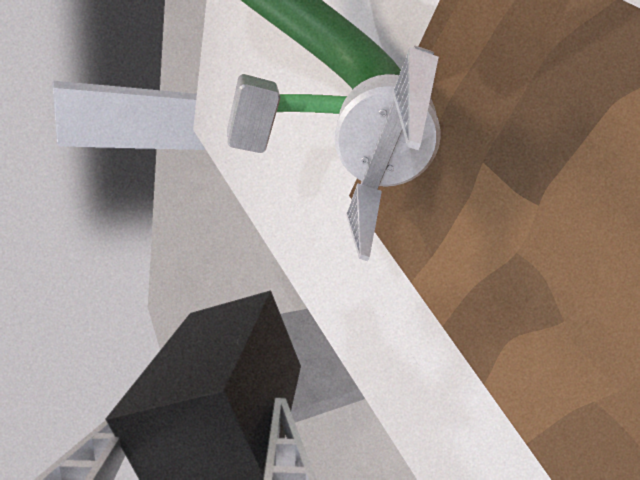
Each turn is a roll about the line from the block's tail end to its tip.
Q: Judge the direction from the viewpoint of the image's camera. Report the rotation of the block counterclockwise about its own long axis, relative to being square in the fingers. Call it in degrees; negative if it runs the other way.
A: 21.4
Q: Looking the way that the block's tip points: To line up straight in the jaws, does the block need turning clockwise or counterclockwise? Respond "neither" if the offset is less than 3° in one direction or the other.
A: Clockwise
